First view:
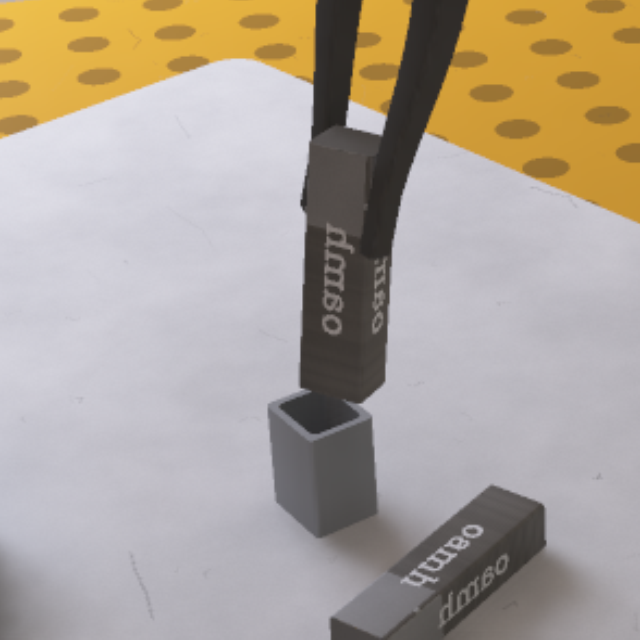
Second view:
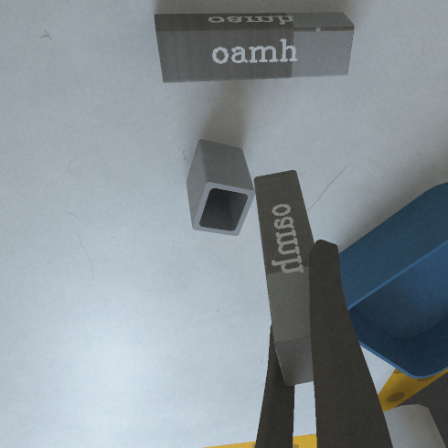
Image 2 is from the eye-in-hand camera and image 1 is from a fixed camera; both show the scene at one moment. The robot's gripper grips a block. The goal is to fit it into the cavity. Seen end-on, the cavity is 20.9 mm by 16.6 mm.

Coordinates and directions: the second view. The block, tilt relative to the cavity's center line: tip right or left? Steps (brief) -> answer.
Tip at (279, 196)
50 mm back along its center line: (297, 295)
If it were straight, that would be at (315, 299)
The difference has a component of 16.3 px left
At about 3.46 px/mm, that's 16.3 / 3.46 = 4.7 mm
Its rear end leans asin(4.7 / 50) = 5° that way, so its tip points right
=> right
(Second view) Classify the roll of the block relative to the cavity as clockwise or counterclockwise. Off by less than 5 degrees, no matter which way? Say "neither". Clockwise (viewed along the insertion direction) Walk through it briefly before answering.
Across its tip, its midline runs from (258, 199) to (299, 192)
Matched to the cavity, that would run from (259, 190) to (298, 201)
So it's rolled about 30° counterclockwise
=> counterclockwise
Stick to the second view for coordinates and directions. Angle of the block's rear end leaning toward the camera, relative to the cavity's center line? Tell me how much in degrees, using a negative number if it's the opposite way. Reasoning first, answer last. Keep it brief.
Tip at (279, 196)
50 mm back along its center line: (297, 295)
If it were straight, that would be at (315, 299)
The difference has a component of 7.4 px toward the camera
At about 2.17 px/mm, that's 7.4 / 2.17 = 3.4 mm
Its rear end leans asin(3.4 / 50) = 4° that way, so its tip points away from the camera
=> 4
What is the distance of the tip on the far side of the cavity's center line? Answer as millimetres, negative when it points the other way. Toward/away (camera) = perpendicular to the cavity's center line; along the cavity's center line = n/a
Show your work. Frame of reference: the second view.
The second view: tip at (279, 196), cavity at (223, 210)
The first view: tip at (341, 384), cavity at (319, 410)
Let g be the gap along the axis, d the offset away from the second view's camera, and s the offset to the right in the second view
s ≈ 22.5 mm
In the second view it looks -1.4 mm out along the axis: 0.63 g + 0.77 d - 0.07 s = -1.4
In the first view it looks 6.7 mm across the axis (right is positive): -0.86 d - 0.51 s = 6.7
Solving: g = 26.1 mm, d = -21.1 mm
=> -21.1
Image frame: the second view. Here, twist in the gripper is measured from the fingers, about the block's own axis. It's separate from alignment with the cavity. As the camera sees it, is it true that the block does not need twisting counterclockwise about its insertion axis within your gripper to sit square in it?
Yes
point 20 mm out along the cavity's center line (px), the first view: (314, 351)
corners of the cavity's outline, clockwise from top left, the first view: (276, 405), (325, 386), (362, 416), (313, 435)
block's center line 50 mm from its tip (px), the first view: (350, 218)
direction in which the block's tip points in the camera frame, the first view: [-0.08, 0.94, 0.33]
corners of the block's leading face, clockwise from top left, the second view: (253, 176), (296, 168), (303, 213), (263, 221)
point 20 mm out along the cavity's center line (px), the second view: (229, 241)
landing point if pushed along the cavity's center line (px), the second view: (265, 156)
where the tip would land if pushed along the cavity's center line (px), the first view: (347, 465)
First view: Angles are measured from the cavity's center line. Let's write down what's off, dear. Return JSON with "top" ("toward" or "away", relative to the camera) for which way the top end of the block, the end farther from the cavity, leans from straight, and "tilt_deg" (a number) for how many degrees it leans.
{"top": "away", "tilt_deg": 3}
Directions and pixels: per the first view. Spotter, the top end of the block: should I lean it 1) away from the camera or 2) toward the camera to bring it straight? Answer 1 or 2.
2
